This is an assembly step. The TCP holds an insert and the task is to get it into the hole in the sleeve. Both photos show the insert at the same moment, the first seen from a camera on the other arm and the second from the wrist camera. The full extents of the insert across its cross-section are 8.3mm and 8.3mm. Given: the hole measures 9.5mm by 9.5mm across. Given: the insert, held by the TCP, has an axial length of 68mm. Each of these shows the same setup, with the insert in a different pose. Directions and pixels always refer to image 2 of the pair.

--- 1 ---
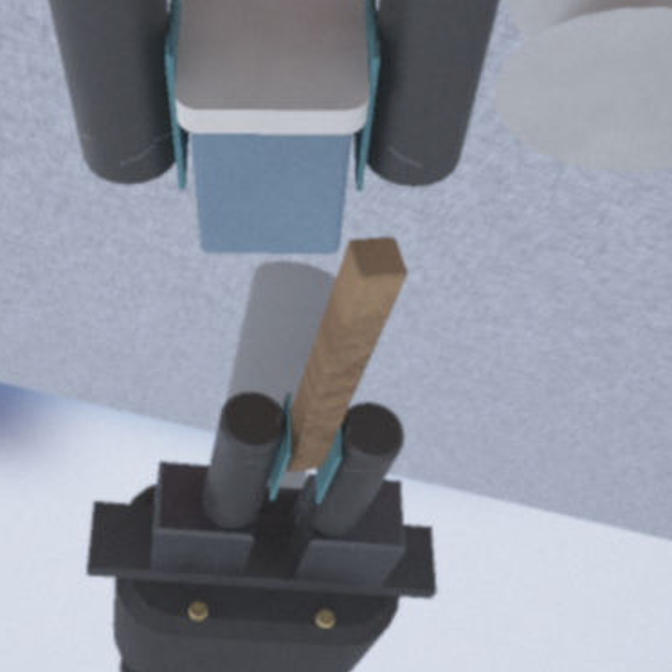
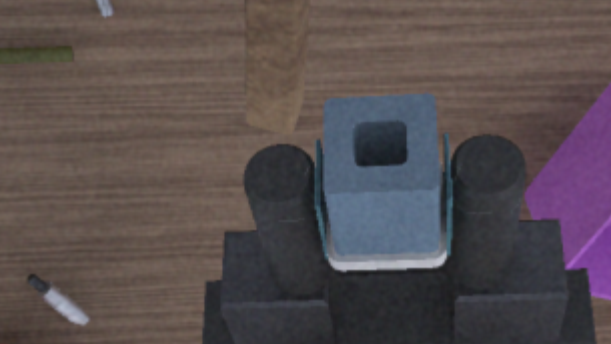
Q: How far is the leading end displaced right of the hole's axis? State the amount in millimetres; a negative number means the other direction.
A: -17.4
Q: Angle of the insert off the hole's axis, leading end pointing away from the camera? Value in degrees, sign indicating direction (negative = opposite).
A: 2
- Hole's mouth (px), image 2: [380, 142]
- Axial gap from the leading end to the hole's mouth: 12.1 mm

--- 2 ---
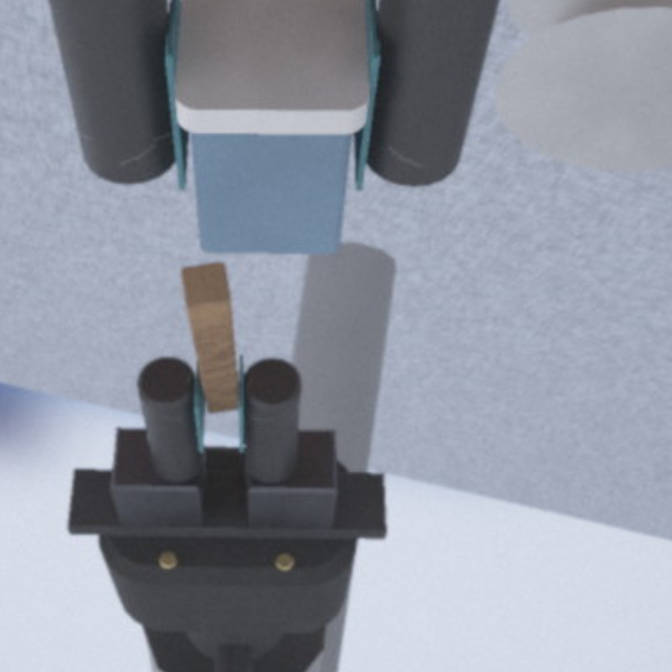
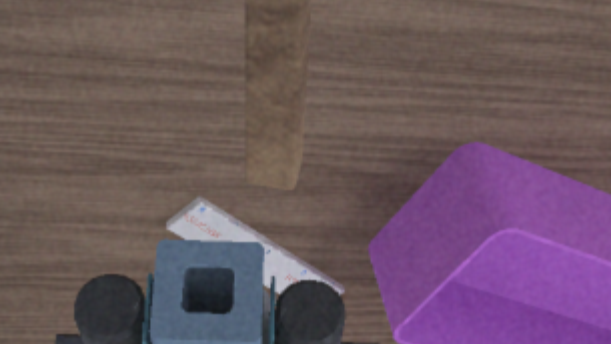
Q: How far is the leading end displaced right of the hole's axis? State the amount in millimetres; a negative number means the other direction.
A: 12.1
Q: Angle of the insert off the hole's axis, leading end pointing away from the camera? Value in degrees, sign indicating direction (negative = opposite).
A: -14
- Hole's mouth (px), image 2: [208, 289]
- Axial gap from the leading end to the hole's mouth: 30.8 mm

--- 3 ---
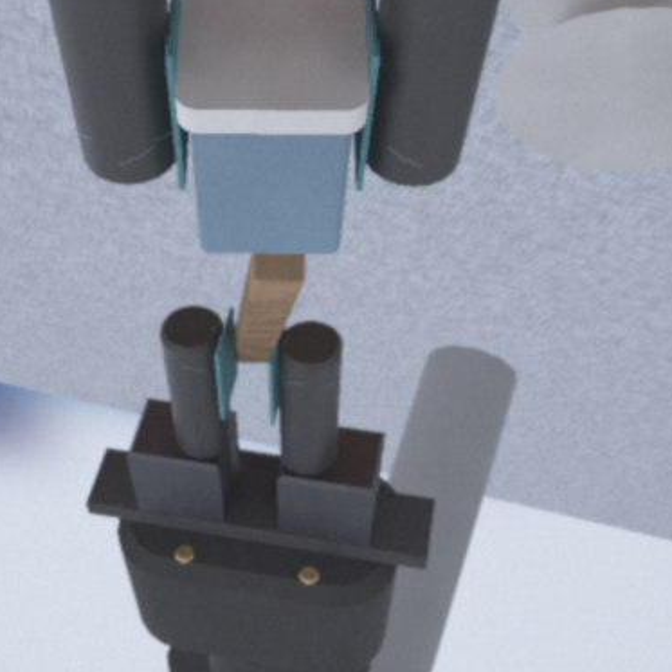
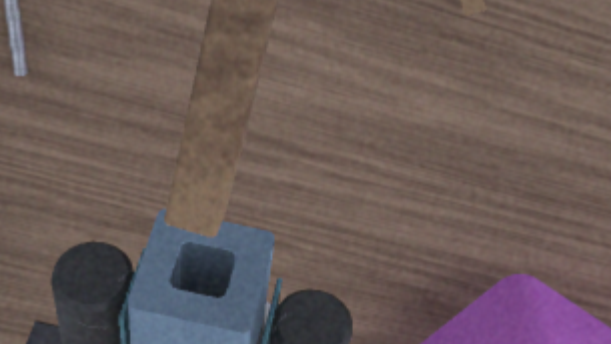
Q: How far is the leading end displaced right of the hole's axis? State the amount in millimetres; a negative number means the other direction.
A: -1.6
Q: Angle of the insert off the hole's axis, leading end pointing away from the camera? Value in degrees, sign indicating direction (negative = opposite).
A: -21
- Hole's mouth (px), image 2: [203, 268]
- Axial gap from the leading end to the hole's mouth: 13.6 mm
